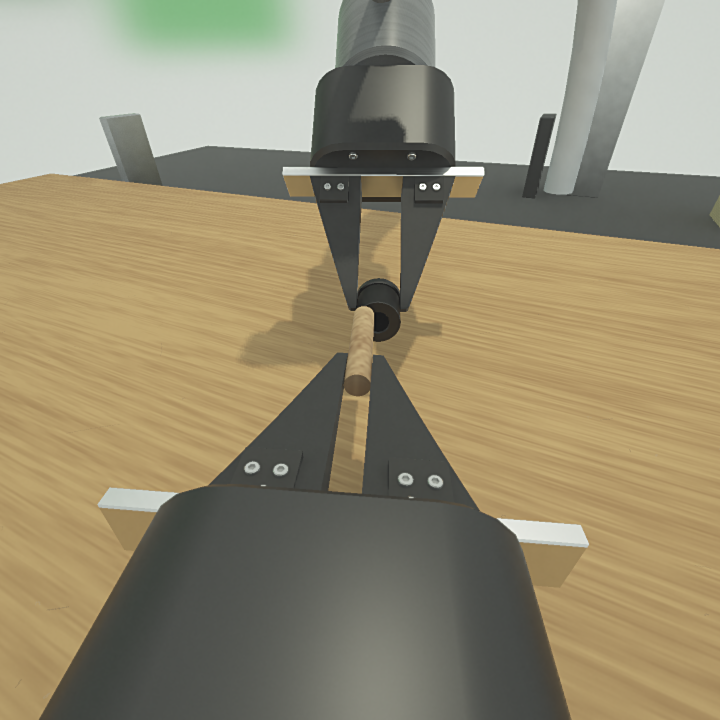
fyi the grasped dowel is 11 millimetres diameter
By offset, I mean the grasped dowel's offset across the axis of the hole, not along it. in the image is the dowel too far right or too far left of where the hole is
too far left

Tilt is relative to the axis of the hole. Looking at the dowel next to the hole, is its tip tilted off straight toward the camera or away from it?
Its tip is tilted off away from the camera.

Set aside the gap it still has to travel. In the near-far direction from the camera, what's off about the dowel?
It's too near the camera.
